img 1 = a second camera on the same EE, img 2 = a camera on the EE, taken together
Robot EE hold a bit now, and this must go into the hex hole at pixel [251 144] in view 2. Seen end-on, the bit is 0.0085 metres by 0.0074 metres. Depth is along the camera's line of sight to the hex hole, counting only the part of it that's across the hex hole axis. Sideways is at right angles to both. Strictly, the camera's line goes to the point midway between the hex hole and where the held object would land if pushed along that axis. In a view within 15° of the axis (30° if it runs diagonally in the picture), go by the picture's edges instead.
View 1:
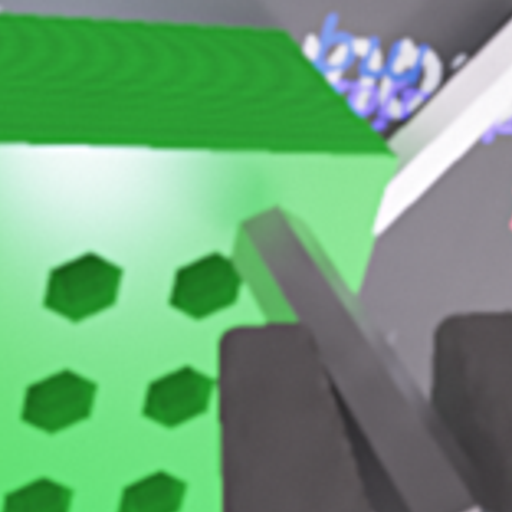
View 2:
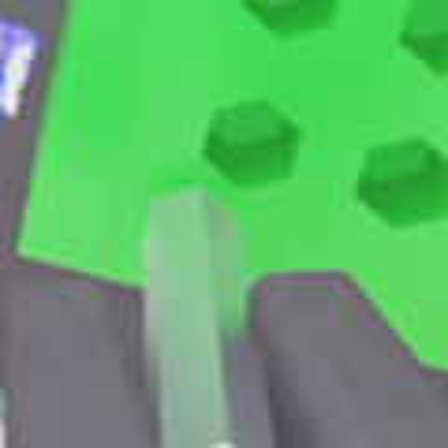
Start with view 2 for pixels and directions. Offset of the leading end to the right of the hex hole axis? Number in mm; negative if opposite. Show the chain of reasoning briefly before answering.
Leading end at (190, 227), hex hole at (251, 144)
Gap along the axis ≈ 2.5 mm
Pushed straight in, it lands at (189, 214)
Its miss has a component of 72.3 px to the left
Scale that way ≈ 11.3 px/mm
Offset = 72.3 / 11.3 = 6.4 mm
So: -6.4
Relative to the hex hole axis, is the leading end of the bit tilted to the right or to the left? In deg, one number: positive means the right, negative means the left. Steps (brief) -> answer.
Leading end at (190, 227)
30 mm back along its center line: (208, 432)
If it were straight, that would be at (208, 432)
The difference has a component of 0.0 px to the left
At about 15.07 px/mm, that's 0.0 / 15.07 = 0.0 mm
Its back end leans asin(0.0 / 30) = 0° that way
So: 0
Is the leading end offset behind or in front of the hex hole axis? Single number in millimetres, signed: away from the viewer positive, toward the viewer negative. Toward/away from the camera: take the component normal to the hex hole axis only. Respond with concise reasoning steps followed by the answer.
View 2: leading end at (190, 227), hex hole at (251, 144)
View 1: leading end at (265, 236), hex hole at (206, 286)
Let g be the gap along the axis, d the offset away from view 2's camera, and s the offset to the right in view 2
s ≈ -6.4 mm
In view 2 it looks 6.4 mm out along the axis: 0.4 g + 0.92 d + 0.06 s = 6.4
In view 1 it looks -1.7 mm out along the axis: 0.69 g - 0.7 d - 0.17 s = -1.7
Solving: g = 2.4 mm, d = 6.3 mm
So: 6.3
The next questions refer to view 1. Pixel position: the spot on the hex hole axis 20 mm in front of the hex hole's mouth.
(280, 431)
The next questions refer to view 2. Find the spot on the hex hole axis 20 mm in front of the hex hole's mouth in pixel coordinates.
(274, 252)
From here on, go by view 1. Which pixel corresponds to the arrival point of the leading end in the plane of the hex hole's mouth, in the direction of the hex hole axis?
(257, 221)
